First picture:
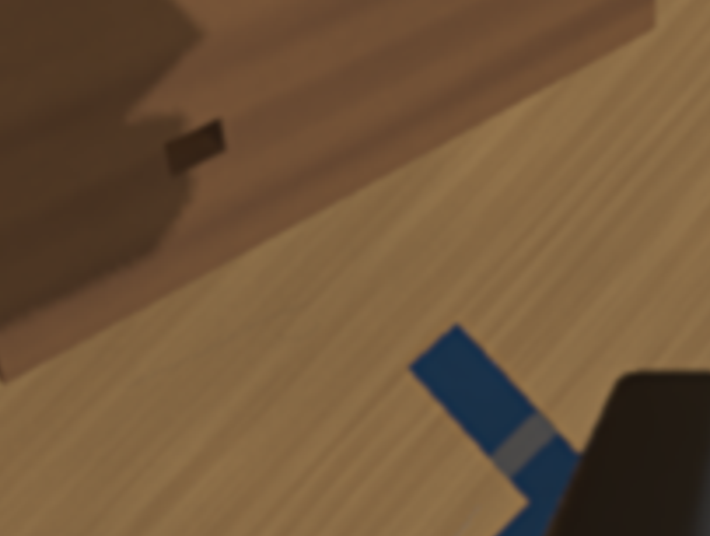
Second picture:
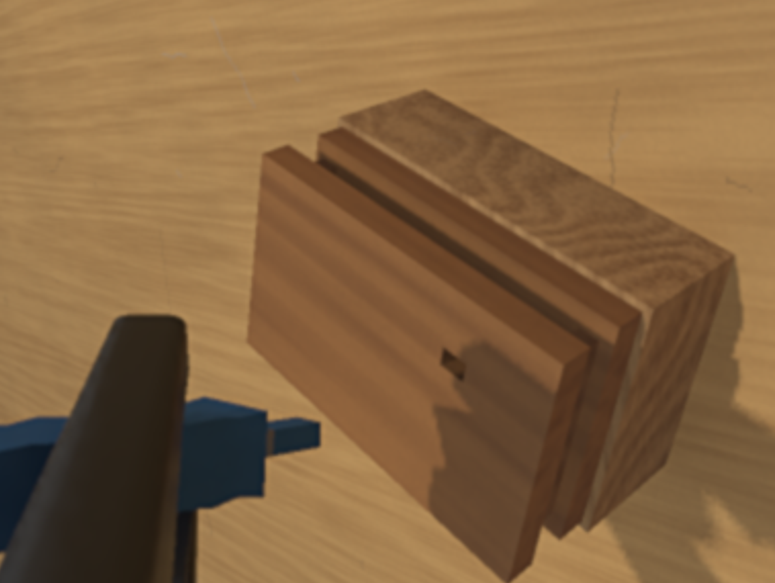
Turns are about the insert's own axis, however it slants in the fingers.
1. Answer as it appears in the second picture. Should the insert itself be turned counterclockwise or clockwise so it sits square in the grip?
Clockwise
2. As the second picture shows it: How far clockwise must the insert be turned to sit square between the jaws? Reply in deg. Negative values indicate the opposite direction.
28
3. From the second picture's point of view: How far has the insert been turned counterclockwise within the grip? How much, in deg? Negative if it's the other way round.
28
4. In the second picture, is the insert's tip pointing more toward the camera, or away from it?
Away
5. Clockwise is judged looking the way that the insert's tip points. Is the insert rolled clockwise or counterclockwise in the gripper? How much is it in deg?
Counterclockwise, 28 degrees
